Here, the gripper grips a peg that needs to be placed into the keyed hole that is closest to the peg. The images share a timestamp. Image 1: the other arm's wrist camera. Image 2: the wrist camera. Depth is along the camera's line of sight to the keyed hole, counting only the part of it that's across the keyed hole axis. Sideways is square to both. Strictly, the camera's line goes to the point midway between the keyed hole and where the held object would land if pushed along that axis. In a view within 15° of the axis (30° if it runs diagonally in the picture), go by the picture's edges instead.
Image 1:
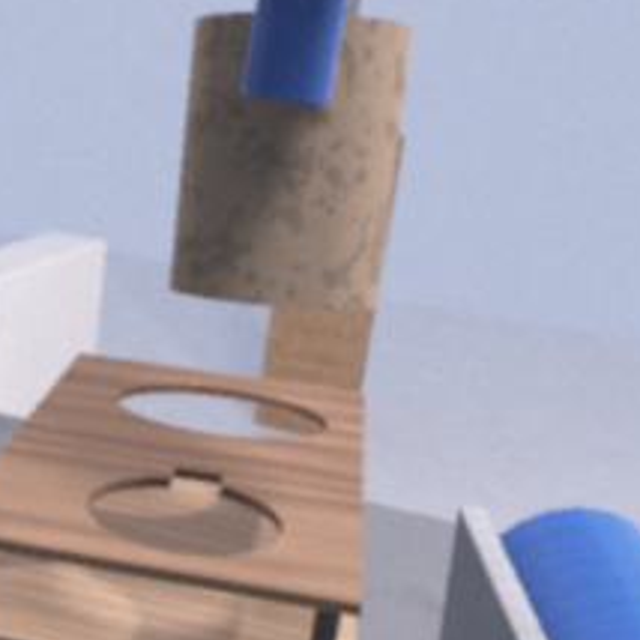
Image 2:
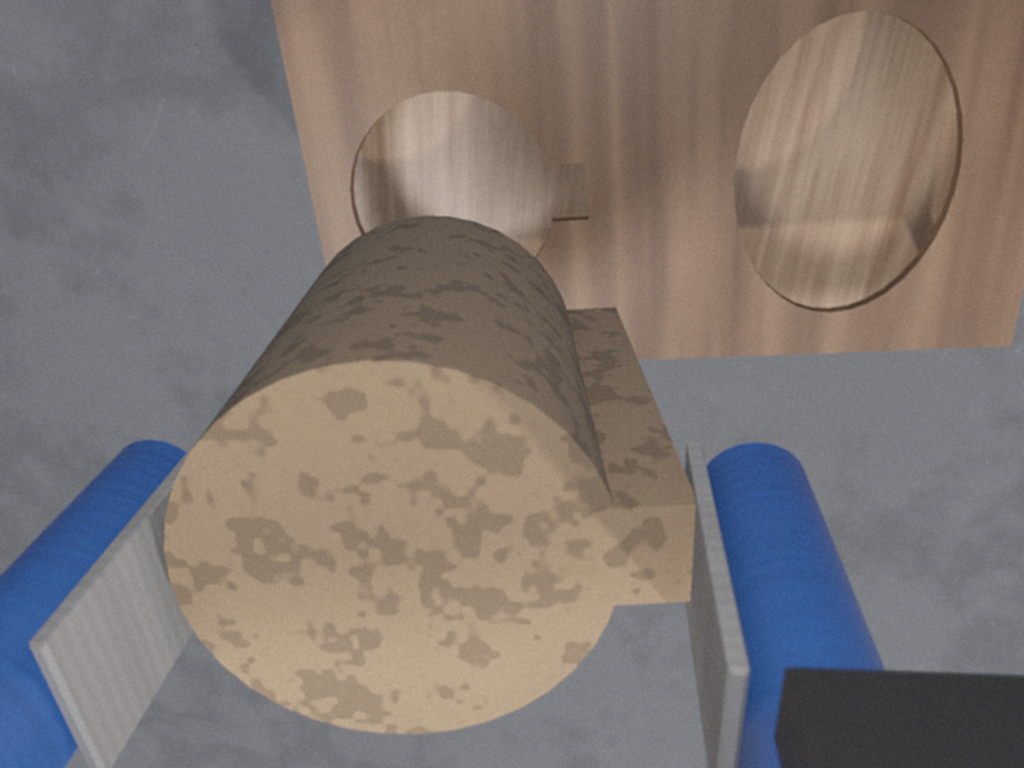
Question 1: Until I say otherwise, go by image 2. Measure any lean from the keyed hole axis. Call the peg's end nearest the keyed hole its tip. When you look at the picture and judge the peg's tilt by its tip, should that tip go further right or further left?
The tip should go further right.

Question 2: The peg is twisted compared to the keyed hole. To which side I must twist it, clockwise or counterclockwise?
Counterclockwise

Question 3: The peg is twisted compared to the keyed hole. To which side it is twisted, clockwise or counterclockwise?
Clockwise

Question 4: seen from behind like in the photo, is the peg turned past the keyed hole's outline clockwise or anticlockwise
clockwise

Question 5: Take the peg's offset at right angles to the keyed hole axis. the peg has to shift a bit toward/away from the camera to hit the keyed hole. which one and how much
toward, 6.2 mm

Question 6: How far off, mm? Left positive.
-11.0 mm

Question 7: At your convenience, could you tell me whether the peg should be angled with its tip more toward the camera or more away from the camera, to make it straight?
Toward

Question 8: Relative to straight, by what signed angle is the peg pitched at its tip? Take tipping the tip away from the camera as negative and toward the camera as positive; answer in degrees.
-6°
